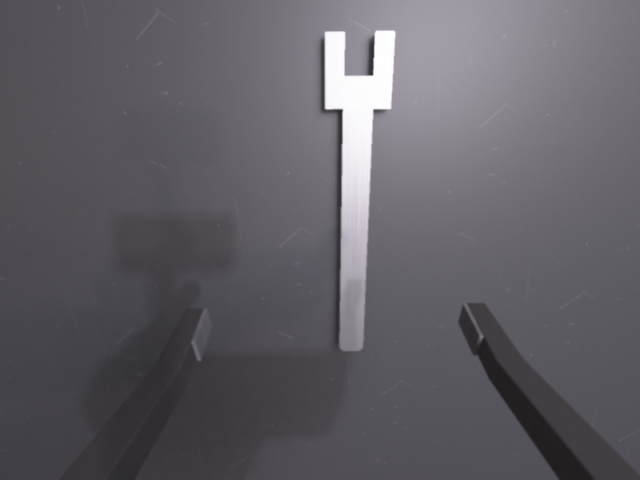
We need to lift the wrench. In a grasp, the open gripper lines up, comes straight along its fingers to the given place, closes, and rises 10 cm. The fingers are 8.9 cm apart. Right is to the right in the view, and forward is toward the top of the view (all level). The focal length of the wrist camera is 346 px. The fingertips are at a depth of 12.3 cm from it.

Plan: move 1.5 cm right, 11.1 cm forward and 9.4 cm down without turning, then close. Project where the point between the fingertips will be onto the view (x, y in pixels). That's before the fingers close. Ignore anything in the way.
(358, 30)

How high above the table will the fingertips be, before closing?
3.1 cm

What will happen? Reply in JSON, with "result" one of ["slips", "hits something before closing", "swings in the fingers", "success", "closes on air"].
{"result": "closes on air"}
